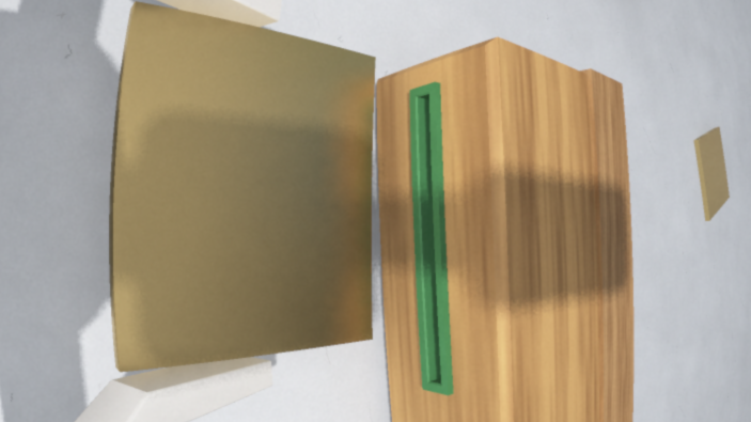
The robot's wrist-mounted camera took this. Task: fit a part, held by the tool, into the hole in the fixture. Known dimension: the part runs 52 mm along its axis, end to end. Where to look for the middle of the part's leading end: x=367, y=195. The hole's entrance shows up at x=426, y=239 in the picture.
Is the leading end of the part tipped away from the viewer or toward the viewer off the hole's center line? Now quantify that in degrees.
0 degrees

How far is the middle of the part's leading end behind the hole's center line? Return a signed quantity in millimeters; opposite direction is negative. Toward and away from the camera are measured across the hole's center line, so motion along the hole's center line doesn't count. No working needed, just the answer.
10

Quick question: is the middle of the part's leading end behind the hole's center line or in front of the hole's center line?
behind

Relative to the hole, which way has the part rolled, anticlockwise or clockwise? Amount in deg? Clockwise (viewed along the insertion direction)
clockwise, 1 degree

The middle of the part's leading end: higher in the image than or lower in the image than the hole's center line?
higher

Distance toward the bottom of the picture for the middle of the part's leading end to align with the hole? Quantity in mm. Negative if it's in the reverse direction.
9

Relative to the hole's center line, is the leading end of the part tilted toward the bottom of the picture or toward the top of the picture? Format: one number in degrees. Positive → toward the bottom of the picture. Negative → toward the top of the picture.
2

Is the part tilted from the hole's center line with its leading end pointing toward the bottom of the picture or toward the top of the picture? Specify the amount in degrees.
down, 2 degrees

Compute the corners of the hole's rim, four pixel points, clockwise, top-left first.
x=416, y=97, x=428, y=93, x=440, y=384, x=428, y=381

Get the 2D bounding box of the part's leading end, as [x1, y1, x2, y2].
[364, 57, 376, 339]

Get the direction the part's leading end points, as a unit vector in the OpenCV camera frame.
[0.65, 0.00, 0.76]

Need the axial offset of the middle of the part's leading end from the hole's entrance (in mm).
7 mm

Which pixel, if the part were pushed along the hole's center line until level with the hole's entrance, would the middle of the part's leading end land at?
x=394, y=196
